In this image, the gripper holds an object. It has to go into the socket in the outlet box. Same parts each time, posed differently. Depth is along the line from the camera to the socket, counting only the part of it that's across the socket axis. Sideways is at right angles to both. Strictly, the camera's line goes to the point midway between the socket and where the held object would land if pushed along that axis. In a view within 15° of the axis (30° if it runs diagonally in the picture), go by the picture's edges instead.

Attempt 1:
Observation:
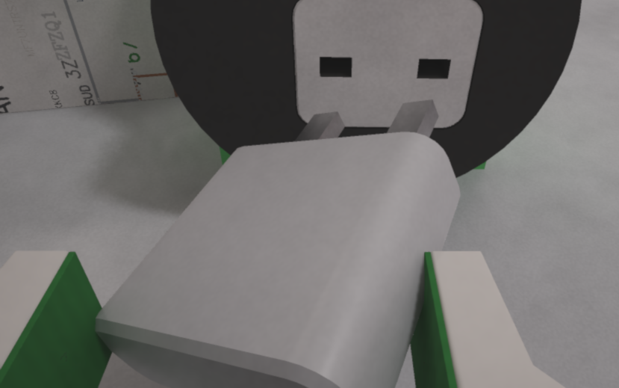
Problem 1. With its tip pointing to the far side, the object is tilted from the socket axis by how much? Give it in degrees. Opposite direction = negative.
-4
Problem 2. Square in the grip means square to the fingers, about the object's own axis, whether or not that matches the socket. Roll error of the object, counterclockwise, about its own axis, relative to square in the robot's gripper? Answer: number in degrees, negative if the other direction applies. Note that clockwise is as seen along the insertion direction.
27
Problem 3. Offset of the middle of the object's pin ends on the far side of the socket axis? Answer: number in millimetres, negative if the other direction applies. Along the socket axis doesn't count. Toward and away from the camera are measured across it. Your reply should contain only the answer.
4
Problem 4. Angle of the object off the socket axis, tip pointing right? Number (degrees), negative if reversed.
25
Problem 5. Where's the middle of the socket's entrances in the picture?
[385, 68]
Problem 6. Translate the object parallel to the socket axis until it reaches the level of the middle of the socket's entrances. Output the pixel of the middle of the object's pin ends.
[370, 84]
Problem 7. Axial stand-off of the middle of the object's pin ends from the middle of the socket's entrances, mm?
12 mm

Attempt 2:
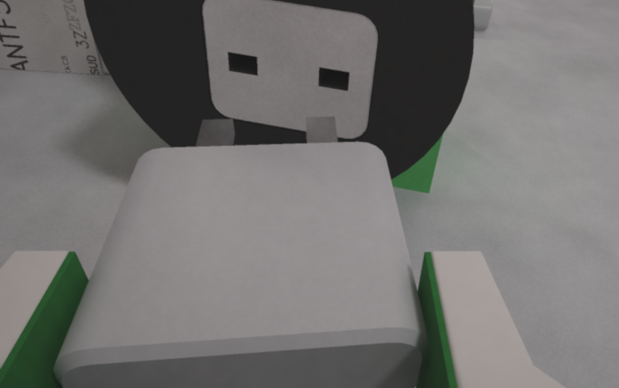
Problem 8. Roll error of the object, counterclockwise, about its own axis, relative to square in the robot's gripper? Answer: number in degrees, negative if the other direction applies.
0
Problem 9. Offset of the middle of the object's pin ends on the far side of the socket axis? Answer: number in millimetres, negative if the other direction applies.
6
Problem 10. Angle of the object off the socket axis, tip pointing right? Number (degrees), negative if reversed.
-15
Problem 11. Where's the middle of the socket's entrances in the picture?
[287, 71]
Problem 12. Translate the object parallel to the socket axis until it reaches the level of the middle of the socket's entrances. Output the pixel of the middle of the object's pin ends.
[288, 96]
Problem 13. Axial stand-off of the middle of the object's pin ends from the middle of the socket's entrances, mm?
13 mm

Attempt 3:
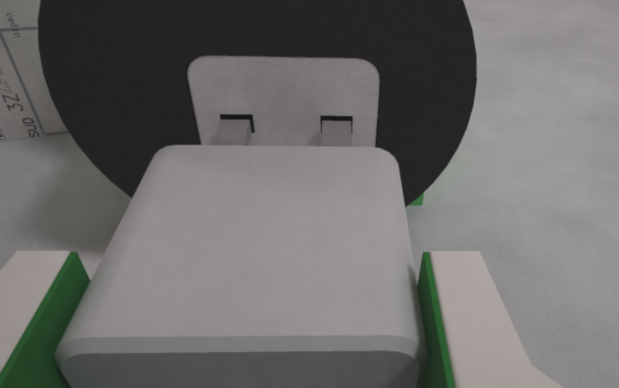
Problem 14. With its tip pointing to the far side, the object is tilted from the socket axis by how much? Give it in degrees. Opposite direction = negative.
0
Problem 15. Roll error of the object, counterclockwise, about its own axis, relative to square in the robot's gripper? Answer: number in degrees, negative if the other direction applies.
0
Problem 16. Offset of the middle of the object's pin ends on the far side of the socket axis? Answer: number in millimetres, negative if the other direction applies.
0
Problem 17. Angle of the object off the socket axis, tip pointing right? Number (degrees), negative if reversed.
0
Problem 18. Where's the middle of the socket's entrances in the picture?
[287, 124]
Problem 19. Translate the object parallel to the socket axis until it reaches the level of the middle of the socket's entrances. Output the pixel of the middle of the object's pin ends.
[287, 124]
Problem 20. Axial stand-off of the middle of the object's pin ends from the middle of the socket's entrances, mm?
1 mm

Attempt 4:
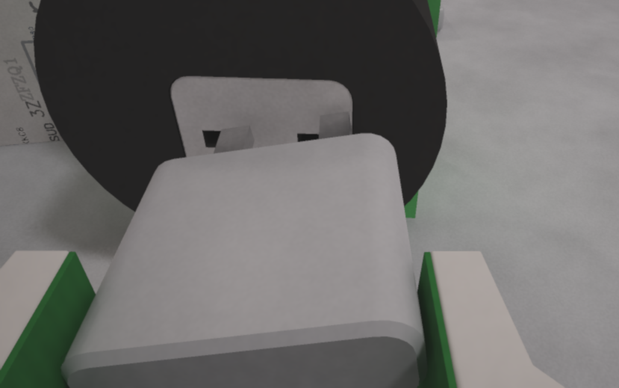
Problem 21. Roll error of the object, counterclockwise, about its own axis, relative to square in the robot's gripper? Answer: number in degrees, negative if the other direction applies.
10
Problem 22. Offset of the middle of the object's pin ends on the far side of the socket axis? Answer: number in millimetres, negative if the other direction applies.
-7
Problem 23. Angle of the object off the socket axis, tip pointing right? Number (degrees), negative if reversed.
-4
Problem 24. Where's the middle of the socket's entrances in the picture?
[266, 140]
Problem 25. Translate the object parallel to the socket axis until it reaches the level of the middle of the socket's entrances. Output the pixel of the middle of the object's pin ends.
[288, 120]
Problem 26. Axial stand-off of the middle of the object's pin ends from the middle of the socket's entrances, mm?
2 mm

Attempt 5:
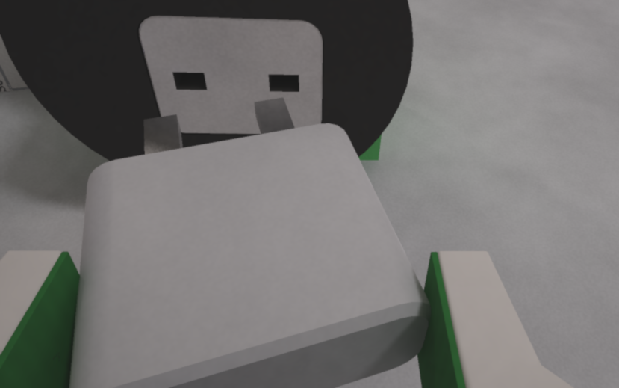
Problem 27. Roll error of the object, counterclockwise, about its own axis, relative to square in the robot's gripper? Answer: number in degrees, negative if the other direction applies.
0
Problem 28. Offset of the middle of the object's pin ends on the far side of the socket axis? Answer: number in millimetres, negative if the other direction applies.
-1
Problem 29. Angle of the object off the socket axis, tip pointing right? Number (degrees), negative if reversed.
-15
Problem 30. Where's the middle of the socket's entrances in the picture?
[237, 82]
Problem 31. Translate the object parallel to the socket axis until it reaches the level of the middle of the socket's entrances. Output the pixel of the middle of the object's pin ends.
[227, 74]
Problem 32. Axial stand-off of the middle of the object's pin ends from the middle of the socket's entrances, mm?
15 mm

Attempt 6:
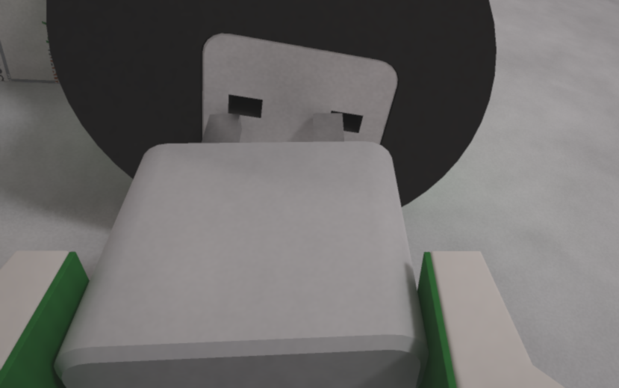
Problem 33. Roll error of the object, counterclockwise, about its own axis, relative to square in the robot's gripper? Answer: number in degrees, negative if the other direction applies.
0
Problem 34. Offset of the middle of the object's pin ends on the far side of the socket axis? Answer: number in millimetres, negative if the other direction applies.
2
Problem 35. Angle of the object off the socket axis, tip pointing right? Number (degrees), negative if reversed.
-3
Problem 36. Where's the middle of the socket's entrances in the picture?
[296, 114]
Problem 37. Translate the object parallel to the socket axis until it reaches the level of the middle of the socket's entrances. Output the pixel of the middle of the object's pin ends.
[277, 118]
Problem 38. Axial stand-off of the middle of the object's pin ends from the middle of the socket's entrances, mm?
1 mm
